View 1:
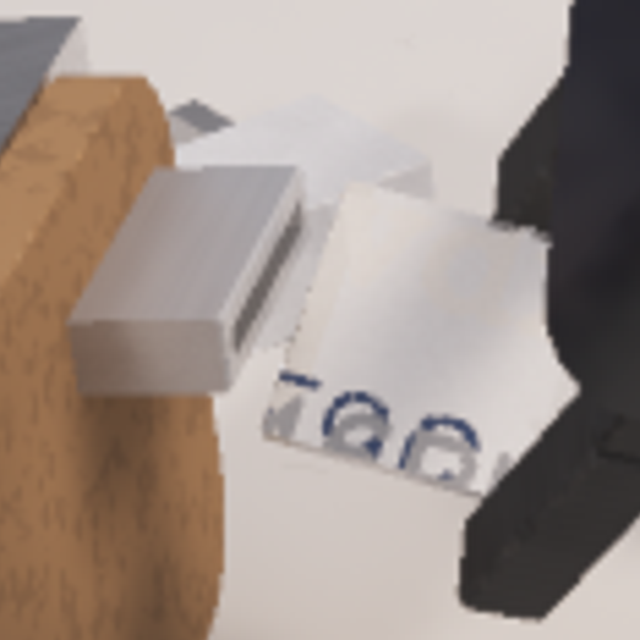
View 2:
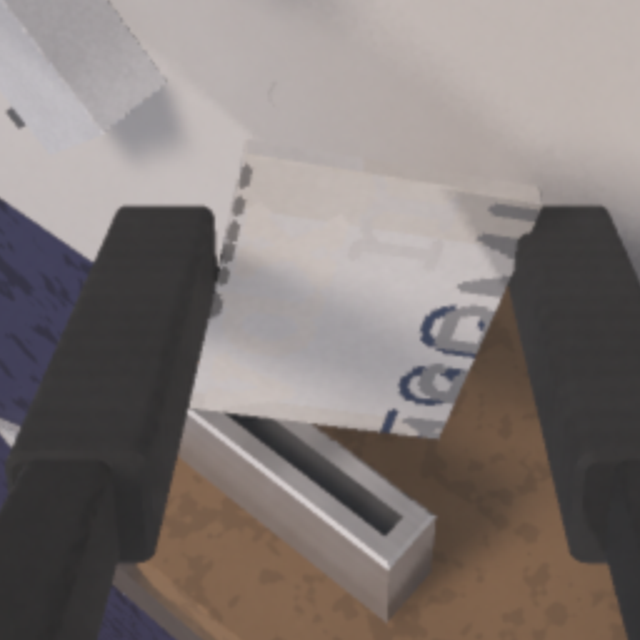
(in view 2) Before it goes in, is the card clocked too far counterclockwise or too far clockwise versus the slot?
counterclockwise

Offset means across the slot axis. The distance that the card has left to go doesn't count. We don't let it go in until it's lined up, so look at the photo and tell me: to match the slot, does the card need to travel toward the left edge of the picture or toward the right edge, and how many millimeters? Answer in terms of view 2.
Toward the left edge, 2 mm

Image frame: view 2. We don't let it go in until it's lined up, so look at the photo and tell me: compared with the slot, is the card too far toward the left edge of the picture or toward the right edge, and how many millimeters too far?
Toward the right edge, 2 mm

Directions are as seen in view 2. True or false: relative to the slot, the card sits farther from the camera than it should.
True

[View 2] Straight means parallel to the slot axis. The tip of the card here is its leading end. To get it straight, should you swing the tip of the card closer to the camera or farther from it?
farther

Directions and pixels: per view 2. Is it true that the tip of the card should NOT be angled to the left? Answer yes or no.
yes
